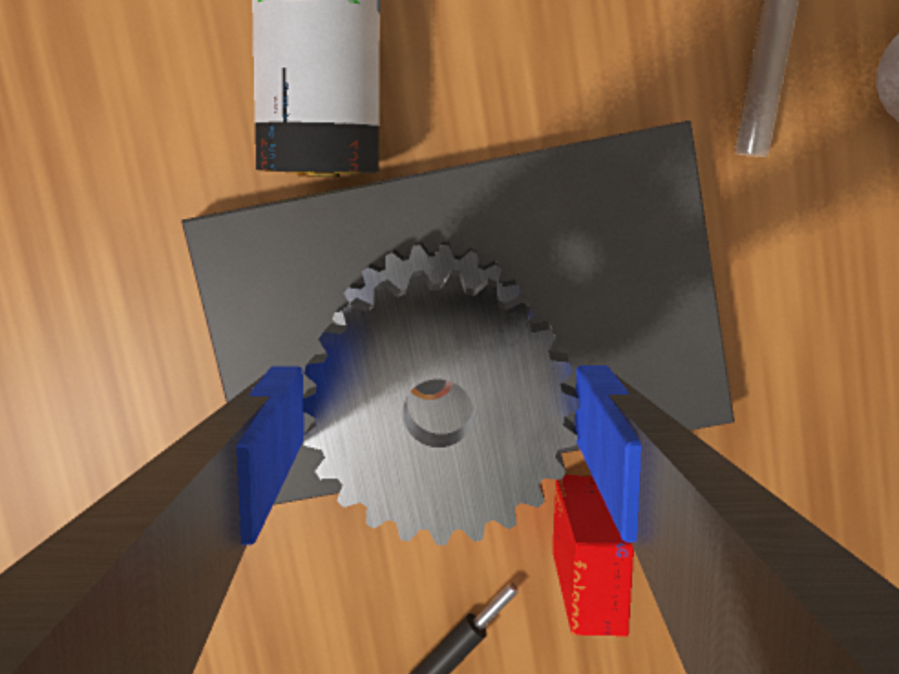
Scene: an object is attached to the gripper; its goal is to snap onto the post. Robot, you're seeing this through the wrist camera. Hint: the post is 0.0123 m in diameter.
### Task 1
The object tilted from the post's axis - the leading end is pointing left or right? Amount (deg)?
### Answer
2° right
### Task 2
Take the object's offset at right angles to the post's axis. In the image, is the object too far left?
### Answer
No
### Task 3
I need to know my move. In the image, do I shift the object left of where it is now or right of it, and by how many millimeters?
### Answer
Left of it, 3 mm
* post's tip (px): [429, 378]
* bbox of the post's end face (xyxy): [412, 361, 446, 394]
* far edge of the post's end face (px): [427, 394]
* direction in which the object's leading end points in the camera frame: [0.05, -0.13, 0.99]
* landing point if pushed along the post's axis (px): [442, 378]
